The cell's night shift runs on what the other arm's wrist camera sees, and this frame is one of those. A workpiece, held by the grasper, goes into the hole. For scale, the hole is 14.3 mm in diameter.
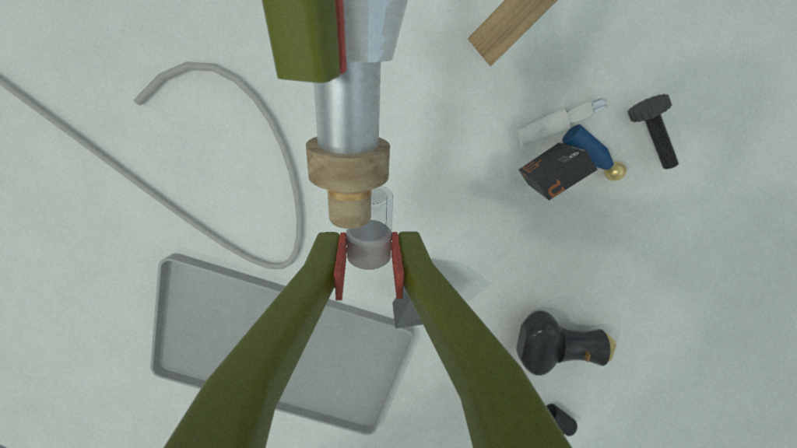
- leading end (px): (350, 218)
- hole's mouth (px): (368, 194)
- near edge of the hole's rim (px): (369, 203)
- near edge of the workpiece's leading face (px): (349, 228)
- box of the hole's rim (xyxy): [350, 186, 387, 203]
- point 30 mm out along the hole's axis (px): (368, 116)
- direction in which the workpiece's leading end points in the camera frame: [-0.05, 0.86, 0.50]
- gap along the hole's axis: 1.2 mm
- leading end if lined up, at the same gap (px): (368, 191)
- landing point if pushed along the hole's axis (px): (350, 221)

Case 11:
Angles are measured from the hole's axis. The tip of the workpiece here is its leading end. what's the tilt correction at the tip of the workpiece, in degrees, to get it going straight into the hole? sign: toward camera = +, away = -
-3°

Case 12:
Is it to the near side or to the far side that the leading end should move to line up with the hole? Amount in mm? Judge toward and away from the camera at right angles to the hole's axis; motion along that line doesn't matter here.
far side, 19.3 mm

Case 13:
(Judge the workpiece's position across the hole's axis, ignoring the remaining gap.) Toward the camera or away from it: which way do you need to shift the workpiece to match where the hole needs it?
Away

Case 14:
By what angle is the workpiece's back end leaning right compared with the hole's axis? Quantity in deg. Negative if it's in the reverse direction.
1

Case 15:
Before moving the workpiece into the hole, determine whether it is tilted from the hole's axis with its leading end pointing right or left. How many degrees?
left, 1°
